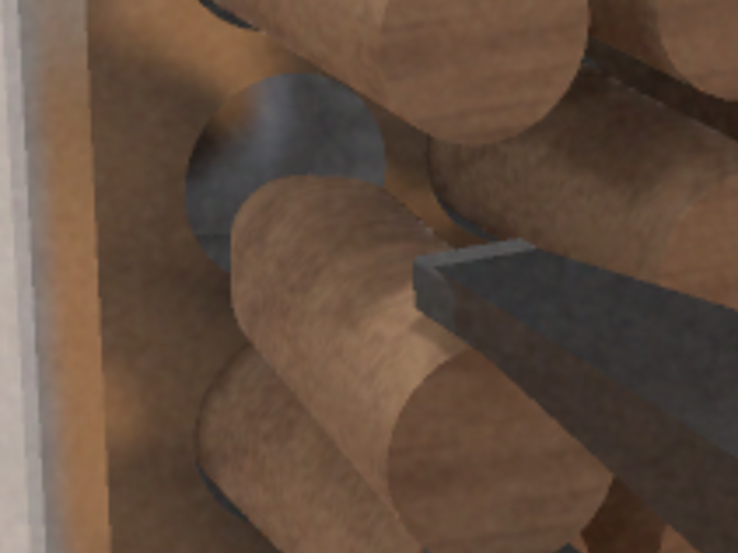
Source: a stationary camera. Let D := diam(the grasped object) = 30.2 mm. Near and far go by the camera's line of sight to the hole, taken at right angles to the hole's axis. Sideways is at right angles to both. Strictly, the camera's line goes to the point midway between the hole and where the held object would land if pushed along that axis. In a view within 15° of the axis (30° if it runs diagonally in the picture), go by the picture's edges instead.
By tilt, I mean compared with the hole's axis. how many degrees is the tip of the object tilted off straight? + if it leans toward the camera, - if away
-7°

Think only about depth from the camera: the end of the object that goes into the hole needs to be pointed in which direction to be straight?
Toward the camera

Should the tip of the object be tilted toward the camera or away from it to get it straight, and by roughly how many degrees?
Toward the camera, 7°

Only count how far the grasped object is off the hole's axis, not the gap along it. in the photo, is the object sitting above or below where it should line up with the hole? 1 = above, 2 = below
2

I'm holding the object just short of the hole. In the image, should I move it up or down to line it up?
up

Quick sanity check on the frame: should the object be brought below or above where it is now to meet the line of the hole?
Above

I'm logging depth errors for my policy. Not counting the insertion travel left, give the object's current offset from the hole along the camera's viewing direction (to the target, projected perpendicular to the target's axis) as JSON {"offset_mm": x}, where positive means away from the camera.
{"offset_mm": 6}
